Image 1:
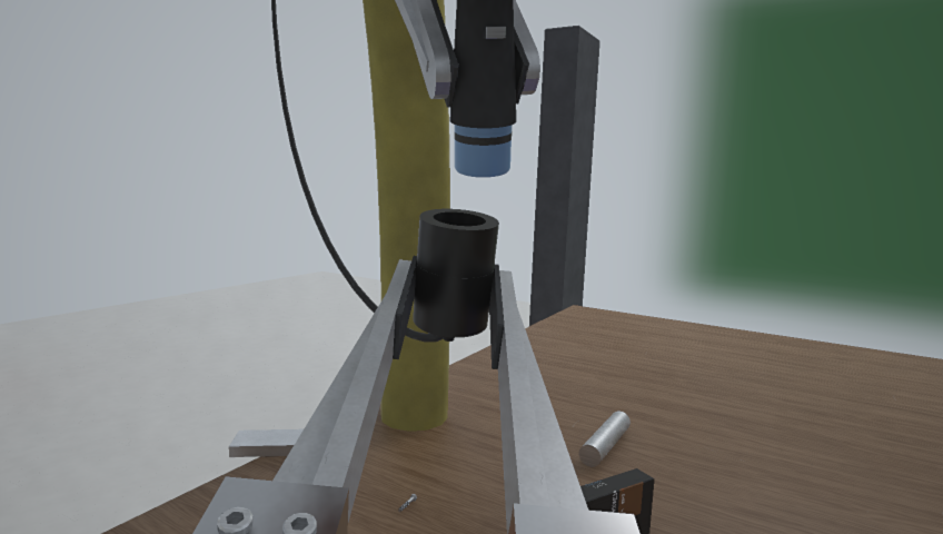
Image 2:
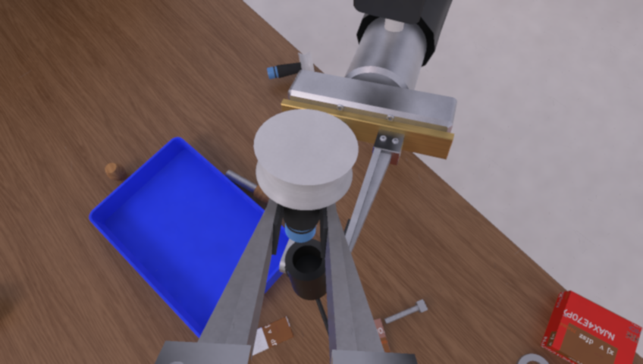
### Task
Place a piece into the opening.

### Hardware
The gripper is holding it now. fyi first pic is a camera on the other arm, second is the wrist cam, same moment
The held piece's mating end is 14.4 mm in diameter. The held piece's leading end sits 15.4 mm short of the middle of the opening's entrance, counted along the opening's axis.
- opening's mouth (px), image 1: (459, 218)
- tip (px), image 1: (482, 169)
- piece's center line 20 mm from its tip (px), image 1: (483, 88)
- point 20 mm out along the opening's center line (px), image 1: (466, 146)
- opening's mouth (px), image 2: (307, 259)
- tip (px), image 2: (300, 229)
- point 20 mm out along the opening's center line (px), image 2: (303, 241)
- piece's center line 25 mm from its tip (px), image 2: (302, 198)
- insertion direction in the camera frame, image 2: [0.04, 0.55, 0.84]
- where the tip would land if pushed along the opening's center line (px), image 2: (303, 243)
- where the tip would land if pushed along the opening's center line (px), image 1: (476, 227)
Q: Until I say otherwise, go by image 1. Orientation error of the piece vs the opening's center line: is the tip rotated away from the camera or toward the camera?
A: away
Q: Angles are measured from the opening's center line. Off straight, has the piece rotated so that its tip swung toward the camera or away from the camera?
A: Away from the camera
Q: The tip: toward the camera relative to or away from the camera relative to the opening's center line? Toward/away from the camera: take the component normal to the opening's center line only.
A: toward
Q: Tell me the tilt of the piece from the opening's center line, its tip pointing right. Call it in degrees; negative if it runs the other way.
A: +5
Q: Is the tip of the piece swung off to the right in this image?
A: Yes.
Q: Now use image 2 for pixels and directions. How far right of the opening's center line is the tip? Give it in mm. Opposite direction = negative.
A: -1
